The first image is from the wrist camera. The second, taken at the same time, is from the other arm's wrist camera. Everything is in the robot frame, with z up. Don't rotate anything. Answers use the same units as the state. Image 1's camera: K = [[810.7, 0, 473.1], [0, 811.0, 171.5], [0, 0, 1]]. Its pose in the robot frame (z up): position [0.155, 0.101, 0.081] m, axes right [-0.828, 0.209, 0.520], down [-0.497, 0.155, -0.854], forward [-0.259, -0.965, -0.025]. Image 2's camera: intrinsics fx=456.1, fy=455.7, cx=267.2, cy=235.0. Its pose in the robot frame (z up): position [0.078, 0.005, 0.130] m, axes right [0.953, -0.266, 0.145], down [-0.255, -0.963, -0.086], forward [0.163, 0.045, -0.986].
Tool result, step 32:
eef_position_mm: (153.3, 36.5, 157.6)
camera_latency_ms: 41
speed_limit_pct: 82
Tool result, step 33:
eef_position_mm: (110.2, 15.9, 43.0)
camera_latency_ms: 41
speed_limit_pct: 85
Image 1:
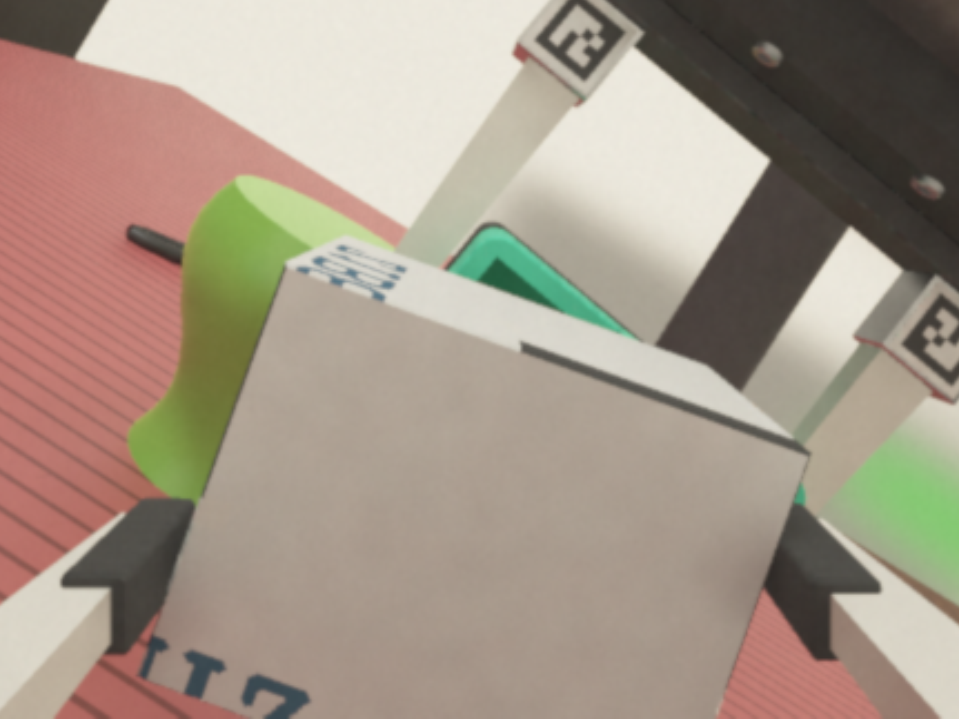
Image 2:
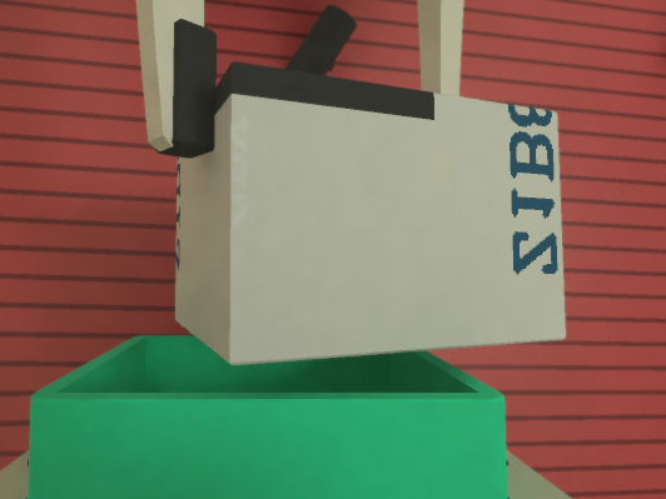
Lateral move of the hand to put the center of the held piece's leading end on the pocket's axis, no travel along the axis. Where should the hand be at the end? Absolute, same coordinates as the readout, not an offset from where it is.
(95.8, 19.9, 40.7)

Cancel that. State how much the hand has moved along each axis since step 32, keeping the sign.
(-43.1, -20.6, -114.6)

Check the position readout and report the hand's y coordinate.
15.9

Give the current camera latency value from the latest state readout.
41 ms
